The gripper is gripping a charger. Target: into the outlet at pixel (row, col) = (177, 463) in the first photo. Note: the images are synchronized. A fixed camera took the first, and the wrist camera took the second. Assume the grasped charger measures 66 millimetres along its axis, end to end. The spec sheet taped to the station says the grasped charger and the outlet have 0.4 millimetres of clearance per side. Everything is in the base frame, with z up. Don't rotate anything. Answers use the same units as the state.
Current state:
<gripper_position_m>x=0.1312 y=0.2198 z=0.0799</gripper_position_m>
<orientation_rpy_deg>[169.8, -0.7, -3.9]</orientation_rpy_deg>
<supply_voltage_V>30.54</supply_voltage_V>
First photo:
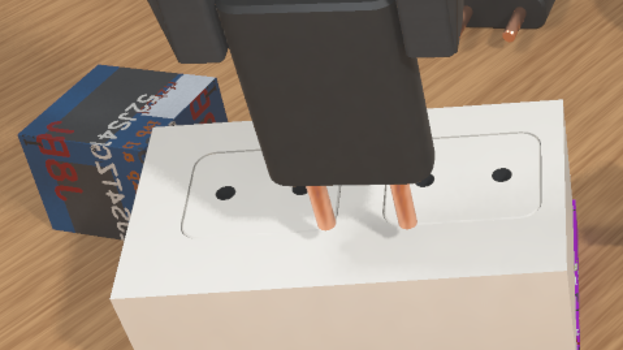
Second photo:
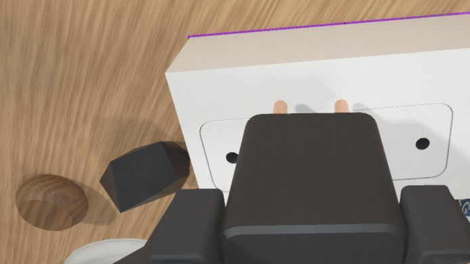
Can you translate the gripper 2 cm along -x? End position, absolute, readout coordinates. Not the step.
x=0.1112 y=0.2198 z=0.0799
